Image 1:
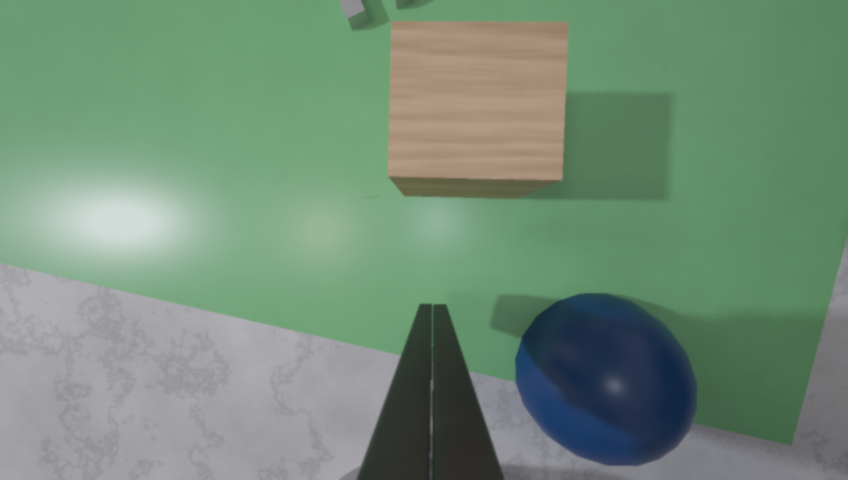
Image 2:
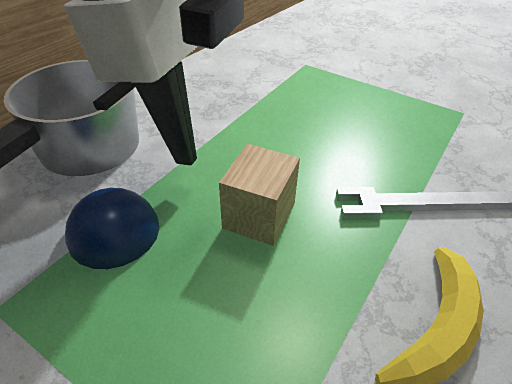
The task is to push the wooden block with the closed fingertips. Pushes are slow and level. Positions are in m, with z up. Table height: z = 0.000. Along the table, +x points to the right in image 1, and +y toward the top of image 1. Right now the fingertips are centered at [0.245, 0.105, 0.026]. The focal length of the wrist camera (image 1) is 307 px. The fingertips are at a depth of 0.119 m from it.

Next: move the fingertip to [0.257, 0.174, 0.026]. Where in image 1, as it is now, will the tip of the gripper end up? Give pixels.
[465, 142]

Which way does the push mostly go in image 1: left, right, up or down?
up

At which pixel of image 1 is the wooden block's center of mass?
[467, 129]

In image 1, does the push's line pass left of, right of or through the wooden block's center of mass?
Through it

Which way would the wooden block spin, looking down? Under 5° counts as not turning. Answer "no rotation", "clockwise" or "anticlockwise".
no rotation

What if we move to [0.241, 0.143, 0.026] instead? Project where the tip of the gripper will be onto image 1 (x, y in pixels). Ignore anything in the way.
[421, 223]

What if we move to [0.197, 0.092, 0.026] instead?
[311, 353]

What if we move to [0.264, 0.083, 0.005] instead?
[475, 355]

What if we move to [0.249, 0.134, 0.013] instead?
[443, 246]

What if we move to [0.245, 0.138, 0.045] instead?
[432, 239]

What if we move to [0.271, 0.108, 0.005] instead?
[490, 303]

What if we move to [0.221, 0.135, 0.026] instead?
[371, 246]
